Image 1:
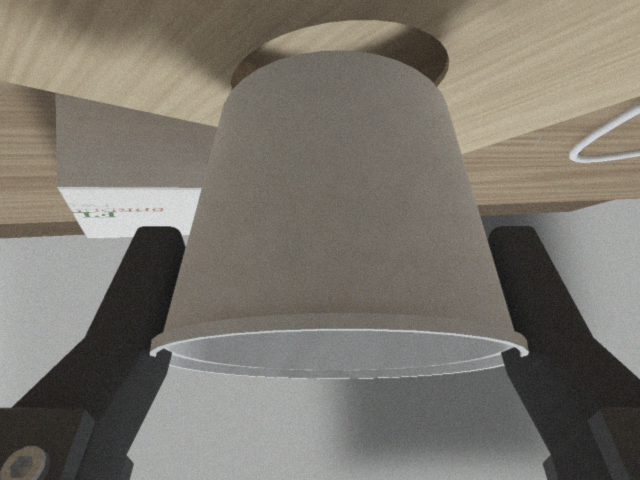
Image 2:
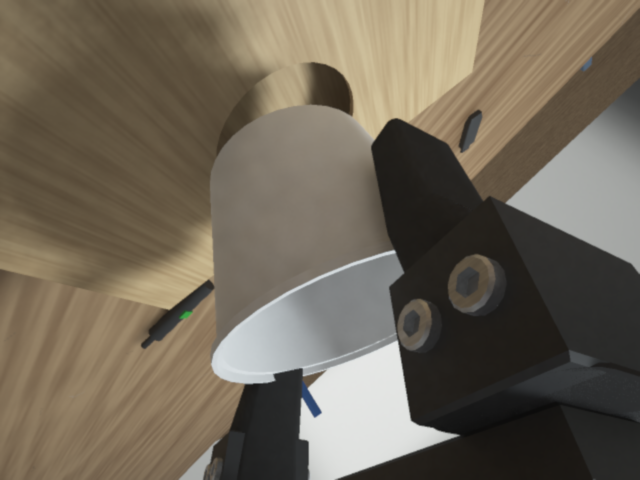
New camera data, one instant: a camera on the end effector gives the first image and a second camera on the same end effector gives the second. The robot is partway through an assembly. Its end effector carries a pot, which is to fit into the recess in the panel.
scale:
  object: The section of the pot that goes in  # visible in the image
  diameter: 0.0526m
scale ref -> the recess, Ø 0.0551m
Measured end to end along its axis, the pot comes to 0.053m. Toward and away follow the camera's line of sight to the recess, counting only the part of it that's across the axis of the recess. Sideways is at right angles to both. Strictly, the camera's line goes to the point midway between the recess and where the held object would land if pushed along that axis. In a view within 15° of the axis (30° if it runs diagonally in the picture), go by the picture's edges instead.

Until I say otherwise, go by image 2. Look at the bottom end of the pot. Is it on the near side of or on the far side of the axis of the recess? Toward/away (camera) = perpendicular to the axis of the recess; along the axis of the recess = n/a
Near side
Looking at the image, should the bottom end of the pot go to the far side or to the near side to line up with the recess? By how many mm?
Far side, 4 mm
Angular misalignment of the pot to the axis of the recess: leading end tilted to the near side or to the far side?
Far side
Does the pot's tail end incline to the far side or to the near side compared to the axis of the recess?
Near side
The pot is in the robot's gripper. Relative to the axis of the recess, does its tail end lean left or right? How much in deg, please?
Left, 13 degrees
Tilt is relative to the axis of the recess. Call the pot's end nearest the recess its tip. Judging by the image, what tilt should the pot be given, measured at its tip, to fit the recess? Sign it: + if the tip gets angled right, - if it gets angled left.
-13°
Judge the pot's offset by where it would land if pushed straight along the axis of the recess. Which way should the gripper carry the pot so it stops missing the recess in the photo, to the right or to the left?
It should carry it to the right.
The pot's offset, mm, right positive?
-7 mm
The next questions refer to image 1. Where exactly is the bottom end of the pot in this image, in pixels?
(334, 134)
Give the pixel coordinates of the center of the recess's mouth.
(339, 85)
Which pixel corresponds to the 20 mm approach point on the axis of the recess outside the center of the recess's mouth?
(346, 160)
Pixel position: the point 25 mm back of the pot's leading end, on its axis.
(335, 231)
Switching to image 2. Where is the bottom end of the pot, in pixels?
(294, 177)
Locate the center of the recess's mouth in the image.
(290, 140)
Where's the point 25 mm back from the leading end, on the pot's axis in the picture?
(319, 238)
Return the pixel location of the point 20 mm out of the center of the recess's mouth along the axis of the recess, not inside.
(322, 177)
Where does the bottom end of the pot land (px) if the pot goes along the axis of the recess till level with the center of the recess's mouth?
(269, 148)
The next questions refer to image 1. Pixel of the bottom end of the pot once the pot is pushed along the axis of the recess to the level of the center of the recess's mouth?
(327, 71)
